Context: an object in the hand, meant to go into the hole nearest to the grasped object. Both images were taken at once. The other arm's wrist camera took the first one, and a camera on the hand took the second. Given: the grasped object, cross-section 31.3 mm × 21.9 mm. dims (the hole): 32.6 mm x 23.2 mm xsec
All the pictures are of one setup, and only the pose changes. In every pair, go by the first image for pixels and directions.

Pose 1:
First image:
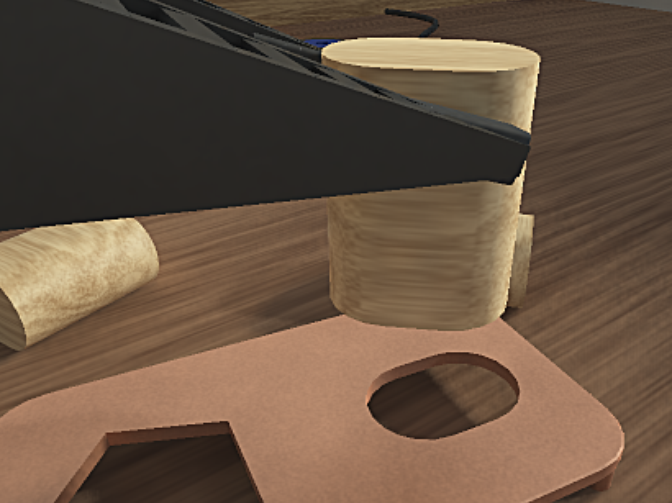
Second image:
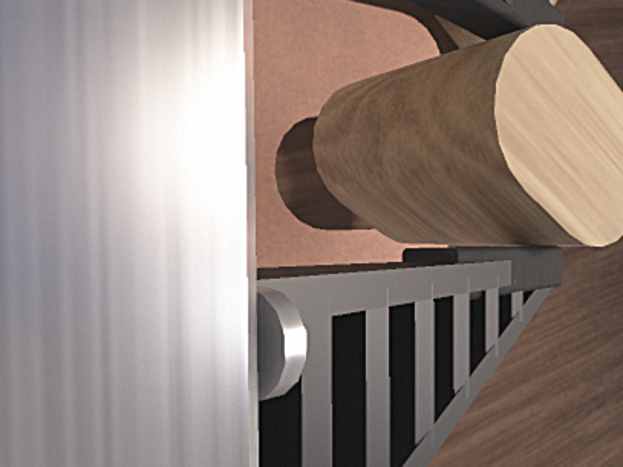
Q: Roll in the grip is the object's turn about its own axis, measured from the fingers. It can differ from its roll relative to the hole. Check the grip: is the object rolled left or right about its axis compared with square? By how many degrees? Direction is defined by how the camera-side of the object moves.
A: Left, 32°
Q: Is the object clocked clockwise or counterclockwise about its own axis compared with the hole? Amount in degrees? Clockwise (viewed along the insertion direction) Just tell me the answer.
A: Clockwise, 34°
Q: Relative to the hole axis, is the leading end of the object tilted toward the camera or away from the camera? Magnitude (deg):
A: 0°
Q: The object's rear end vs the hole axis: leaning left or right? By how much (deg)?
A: 0°
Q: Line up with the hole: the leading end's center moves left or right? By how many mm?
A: Right, 5.9 mm
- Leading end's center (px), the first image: (417, 293)
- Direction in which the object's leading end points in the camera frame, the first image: [-0.01, 0.84, 0.54]
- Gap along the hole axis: 26.0 mm

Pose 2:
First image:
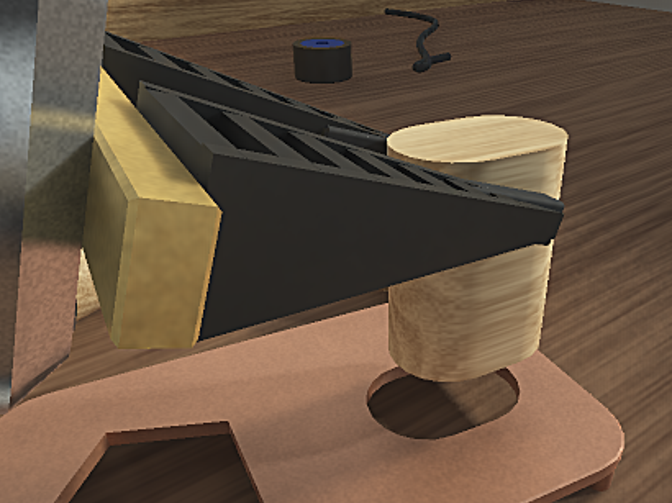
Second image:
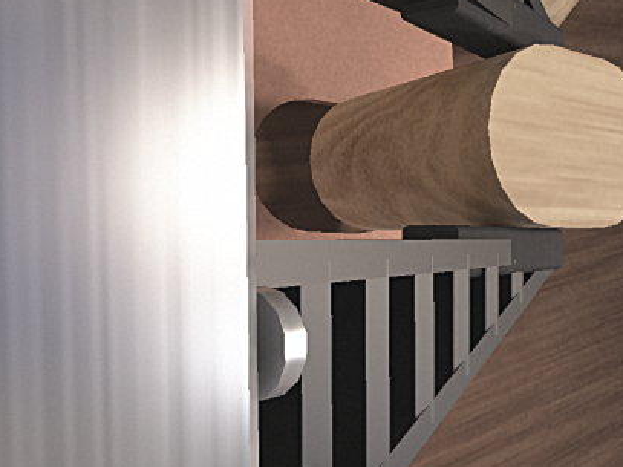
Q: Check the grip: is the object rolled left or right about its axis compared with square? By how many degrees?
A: 0°
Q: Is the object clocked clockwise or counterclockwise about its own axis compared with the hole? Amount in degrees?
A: Counterclockwise, 1°
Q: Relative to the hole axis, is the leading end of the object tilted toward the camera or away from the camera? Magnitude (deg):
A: Toward, 1°
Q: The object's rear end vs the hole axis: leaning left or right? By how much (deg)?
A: Left, 1°
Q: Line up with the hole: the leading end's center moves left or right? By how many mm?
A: Left, 3.3 mm
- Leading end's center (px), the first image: (464, 340)
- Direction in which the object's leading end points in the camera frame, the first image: [0.01, 0.86, 0.51]
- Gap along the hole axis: 11.5 mm

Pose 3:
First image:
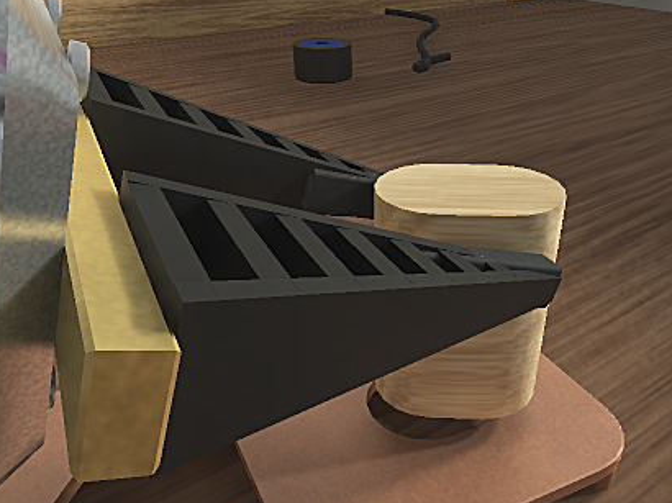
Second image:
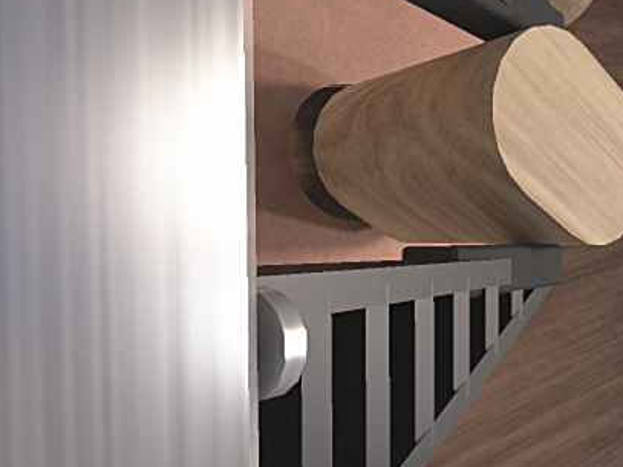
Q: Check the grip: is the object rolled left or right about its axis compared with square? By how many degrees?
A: Left, 29°
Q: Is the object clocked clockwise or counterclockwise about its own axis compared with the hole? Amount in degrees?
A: Clockwise, 29°
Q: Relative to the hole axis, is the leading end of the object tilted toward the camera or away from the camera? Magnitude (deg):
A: 0°
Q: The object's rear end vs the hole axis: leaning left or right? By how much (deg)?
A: 0°
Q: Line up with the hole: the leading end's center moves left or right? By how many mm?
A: Left, 1.8 mm
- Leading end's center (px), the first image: (453, 380)
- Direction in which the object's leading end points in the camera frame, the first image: [-0.01, 0.84, 0.54]
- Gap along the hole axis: 4.5 mm

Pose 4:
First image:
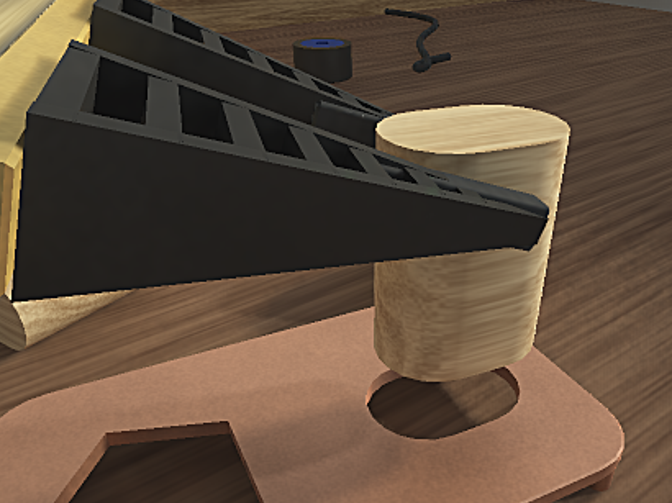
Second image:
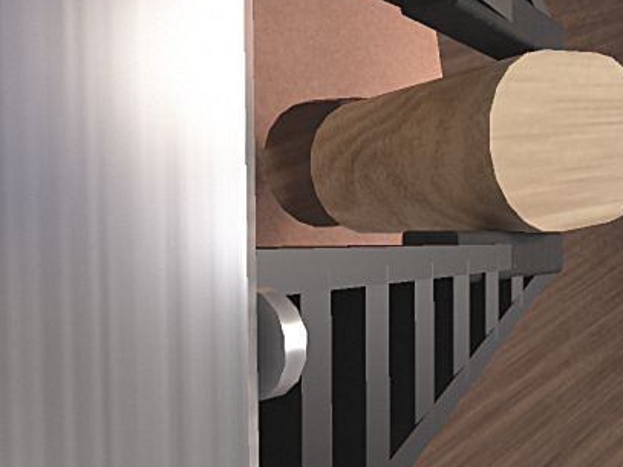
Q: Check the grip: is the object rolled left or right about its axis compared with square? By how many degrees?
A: Right, 8°
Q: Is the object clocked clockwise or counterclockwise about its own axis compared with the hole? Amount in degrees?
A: Clockwise, 3°
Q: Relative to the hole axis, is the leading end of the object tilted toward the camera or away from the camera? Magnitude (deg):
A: 0°
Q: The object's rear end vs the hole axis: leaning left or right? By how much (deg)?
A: Right, 1°
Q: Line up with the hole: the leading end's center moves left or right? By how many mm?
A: Left, 1.3 mm
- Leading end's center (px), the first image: (454, 339)
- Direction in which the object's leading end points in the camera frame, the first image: [-0.02, 0.85, 0.53]
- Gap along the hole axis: 14.6 mm

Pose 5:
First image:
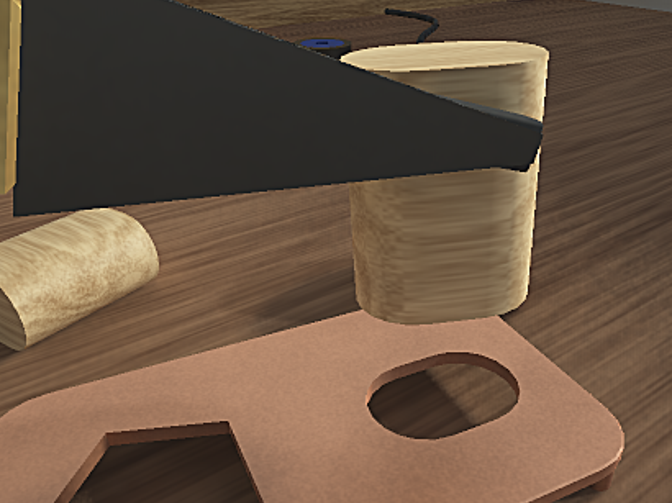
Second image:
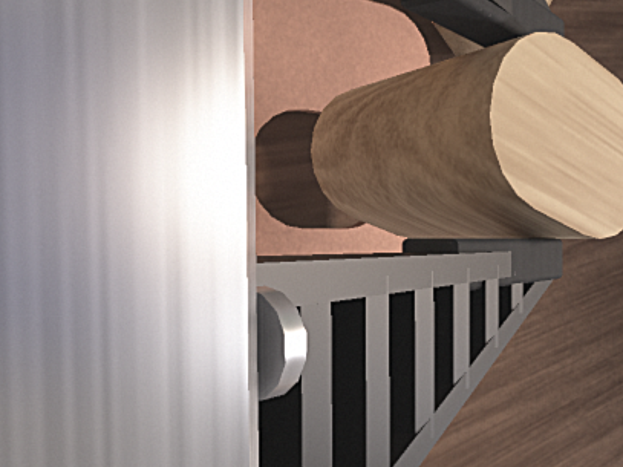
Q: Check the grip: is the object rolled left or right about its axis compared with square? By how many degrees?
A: Left, 18°
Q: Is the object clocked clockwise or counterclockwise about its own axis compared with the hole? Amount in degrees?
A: Clockwise, 18°
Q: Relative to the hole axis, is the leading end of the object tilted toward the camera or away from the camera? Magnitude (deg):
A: Toward, 1°
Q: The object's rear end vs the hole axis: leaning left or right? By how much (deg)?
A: Left, 3°
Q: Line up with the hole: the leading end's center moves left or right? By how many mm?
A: Right, 1.7 mm
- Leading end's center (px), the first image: (441, 289)
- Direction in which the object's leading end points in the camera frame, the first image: [0.04, 0.86, 0.51]
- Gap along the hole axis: 25.0 mm

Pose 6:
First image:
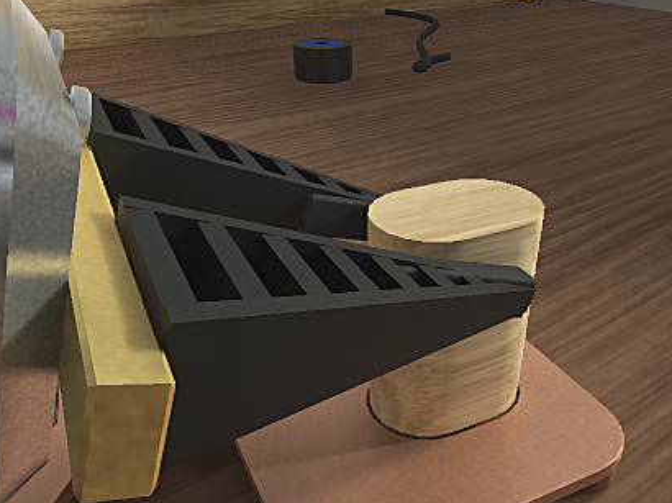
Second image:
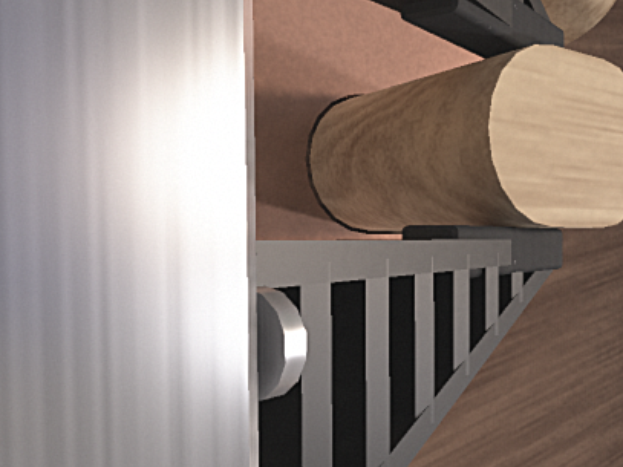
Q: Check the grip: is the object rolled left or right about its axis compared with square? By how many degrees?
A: 0°
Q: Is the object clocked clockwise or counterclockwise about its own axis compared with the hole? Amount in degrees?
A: 0°
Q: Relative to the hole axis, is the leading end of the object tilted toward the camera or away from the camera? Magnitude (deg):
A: 0°
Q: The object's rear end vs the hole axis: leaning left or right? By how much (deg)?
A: 0°
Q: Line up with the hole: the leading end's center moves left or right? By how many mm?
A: 0.0 mm
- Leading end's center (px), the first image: (443, 391)
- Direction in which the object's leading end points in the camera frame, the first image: [-0.01, 0.84, 0.54]
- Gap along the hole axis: 0.1 mm
